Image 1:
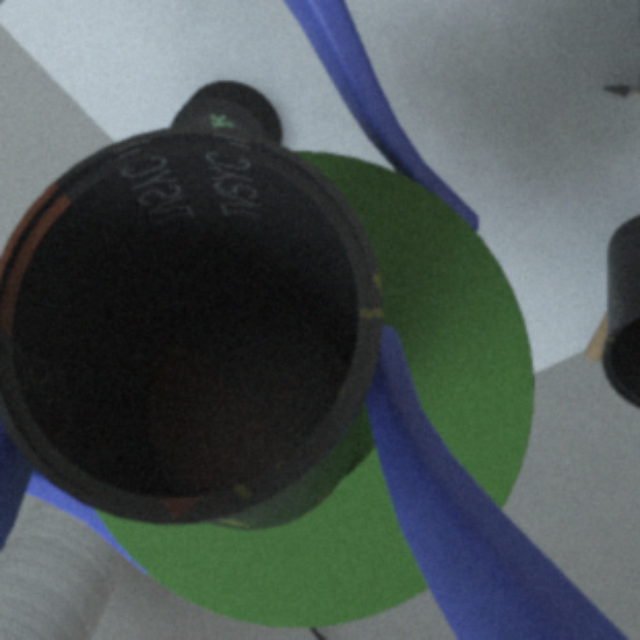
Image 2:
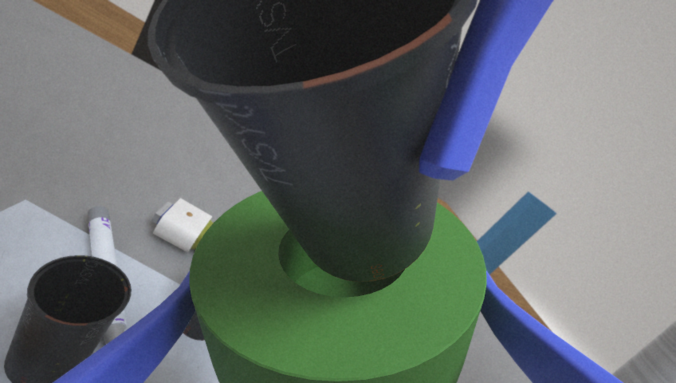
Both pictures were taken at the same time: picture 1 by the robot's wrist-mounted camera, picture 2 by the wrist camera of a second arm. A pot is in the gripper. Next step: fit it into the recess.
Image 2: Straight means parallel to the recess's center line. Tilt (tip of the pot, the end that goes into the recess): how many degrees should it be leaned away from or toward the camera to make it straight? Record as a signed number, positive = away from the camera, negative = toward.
-25°
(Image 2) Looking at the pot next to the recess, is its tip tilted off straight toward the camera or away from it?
Its tip is tilted off away from the camera.
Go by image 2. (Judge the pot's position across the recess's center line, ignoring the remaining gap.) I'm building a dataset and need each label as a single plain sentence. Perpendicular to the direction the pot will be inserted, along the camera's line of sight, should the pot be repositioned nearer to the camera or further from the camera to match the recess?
It should be repositioned further from the camera.
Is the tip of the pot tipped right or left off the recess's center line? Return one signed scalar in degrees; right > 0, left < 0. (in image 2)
9
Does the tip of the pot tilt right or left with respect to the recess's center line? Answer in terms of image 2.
Right
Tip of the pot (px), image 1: (250, 410)
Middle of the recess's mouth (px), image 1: (285, 386)
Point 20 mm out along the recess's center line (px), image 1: (295, 414)
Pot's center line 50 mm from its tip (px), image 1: (196, 332)
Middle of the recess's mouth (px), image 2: (343, 247)
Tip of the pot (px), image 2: (364, 216)
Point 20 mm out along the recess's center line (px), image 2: (344, 190)
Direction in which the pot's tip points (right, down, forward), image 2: [0.18, 0.56, 0.81]
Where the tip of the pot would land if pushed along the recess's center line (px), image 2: (362, 257)
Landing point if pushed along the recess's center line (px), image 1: (246, 390)
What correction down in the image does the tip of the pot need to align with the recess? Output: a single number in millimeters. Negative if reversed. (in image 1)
-0.7
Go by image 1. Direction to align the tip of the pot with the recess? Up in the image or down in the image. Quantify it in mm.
Up, 0.7 mm
